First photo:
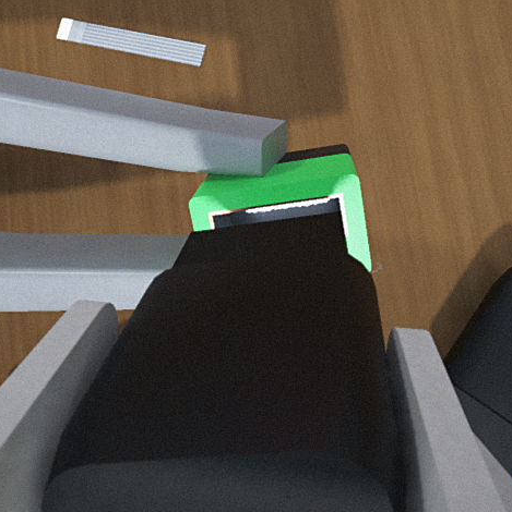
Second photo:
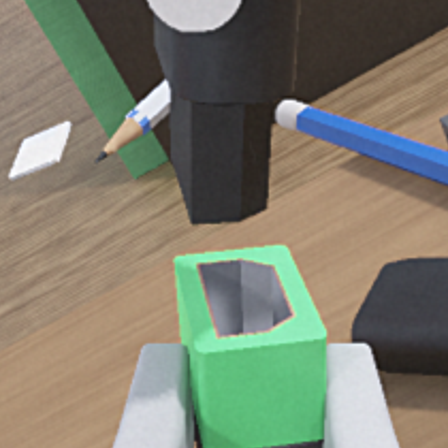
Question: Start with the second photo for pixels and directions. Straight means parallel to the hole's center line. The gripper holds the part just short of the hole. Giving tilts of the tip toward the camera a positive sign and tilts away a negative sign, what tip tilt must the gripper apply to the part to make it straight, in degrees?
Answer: +2°
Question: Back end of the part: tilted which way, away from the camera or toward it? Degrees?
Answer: Toward the camera, 2°
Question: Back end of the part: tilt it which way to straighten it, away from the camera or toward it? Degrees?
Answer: Away from the camera, 2°
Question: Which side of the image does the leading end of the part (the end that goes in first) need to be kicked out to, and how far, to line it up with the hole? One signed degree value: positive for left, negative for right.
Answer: -4°
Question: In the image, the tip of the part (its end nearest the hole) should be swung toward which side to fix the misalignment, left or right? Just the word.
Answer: right
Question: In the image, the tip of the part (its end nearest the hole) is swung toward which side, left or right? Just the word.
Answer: left
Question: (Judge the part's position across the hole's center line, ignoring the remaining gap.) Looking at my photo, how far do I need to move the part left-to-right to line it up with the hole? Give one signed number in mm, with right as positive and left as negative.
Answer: +3.3 mm
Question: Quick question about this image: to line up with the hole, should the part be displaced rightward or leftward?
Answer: It should be displaced rightward.
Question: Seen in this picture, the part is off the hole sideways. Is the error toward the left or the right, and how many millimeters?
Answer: Toward the left, 3.3 mm
